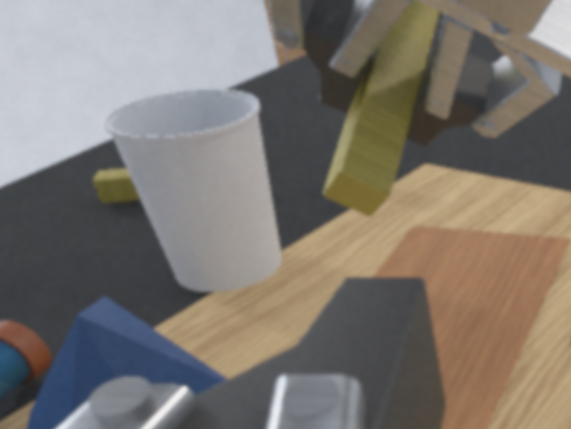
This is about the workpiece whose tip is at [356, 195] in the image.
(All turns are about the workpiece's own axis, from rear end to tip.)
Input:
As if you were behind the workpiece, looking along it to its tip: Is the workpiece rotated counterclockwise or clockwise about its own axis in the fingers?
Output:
Counterclockwise
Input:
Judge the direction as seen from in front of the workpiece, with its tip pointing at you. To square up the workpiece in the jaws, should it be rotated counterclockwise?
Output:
Yes
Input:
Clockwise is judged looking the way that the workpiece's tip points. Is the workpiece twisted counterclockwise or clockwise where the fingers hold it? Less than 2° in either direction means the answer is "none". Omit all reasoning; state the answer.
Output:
Counterclockwise
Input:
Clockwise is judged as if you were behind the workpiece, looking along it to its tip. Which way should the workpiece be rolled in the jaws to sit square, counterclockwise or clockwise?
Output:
Clockwise
